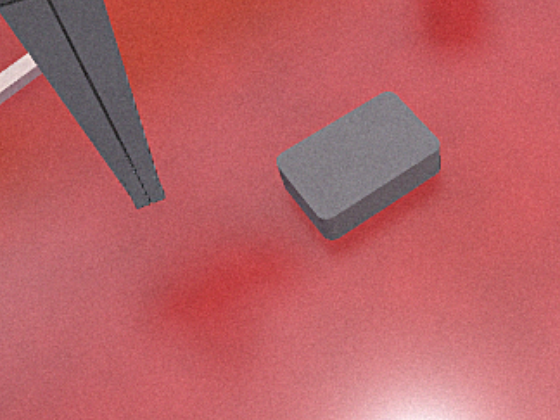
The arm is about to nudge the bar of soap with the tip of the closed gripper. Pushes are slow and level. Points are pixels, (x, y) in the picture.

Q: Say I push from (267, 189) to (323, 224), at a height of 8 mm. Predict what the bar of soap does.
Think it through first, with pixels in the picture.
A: In the picture, it goes mostly right.
The center of mass is at (360, 163). Projected to the push's height, it's at (361, 167).
The push's line passes below the center of mass.
Pushing right, below the center of mass, turns it counterclockwise.
Answer: It slides, and turns counterclockwise by about 30° (seen from above).
